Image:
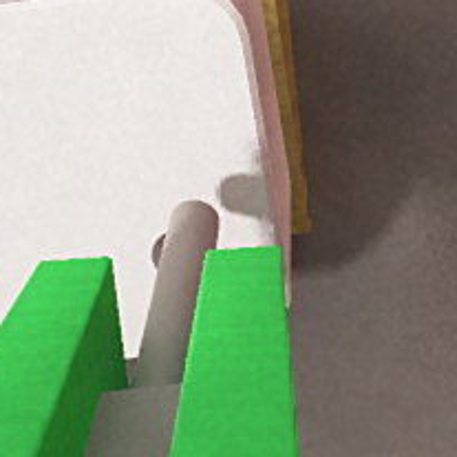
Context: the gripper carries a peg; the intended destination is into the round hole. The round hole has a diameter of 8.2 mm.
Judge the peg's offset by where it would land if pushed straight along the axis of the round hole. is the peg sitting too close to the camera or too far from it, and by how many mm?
too close to the camera, 10.6 mm
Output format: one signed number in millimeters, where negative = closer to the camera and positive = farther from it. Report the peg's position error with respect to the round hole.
-10.6
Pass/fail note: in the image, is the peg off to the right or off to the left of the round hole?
Off to the right
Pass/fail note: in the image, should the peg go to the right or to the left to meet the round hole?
To the left
